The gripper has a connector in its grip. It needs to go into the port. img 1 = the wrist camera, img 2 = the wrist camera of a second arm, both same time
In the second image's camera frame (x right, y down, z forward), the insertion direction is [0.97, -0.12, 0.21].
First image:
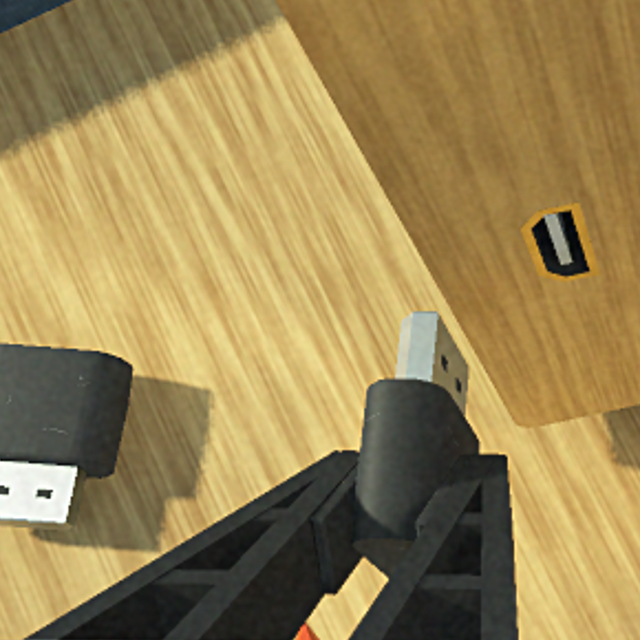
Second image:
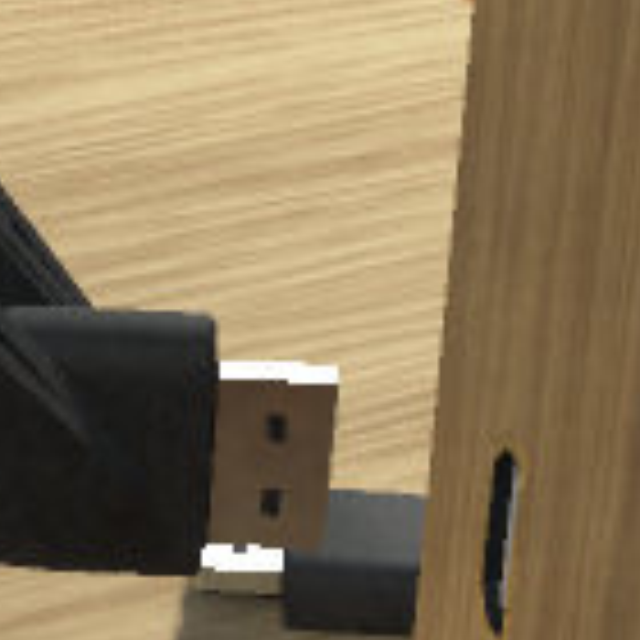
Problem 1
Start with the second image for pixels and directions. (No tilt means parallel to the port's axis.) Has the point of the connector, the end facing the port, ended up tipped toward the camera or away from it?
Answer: Toward the camera
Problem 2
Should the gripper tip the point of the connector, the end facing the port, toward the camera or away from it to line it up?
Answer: Away from it
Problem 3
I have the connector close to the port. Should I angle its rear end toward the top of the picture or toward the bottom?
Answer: Bottom
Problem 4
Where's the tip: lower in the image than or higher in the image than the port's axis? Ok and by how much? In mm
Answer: 7 mm higher
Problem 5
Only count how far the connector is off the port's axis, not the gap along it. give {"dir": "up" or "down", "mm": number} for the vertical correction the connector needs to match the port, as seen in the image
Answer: {"dir": "down", "mm": 7}
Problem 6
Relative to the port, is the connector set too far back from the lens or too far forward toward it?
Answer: Too far back from the lens, 14 mm.
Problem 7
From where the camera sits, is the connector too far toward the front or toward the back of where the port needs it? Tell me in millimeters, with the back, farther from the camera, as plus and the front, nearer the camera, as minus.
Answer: +14 mm
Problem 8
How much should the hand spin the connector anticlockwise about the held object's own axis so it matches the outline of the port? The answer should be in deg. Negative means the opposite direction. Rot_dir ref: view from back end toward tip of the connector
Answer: 0
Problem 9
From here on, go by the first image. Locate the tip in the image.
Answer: [434, 338]
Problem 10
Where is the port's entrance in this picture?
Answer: [560, 246]
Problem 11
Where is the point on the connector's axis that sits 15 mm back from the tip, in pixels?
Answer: [421, 465]
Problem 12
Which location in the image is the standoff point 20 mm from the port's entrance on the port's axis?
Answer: [595, 406]
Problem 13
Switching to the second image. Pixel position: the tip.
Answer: [330, 453]
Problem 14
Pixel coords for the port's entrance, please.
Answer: [499, 539]
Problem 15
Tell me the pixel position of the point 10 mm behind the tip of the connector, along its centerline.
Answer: [195, 447]
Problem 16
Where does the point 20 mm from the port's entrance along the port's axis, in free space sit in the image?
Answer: [224, 568]
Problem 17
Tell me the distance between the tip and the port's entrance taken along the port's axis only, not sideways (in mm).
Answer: 8
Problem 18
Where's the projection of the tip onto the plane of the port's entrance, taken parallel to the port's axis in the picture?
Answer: [426, 444]
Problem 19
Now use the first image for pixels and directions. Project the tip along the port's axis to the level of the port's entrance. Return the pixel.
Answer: [422, 279]
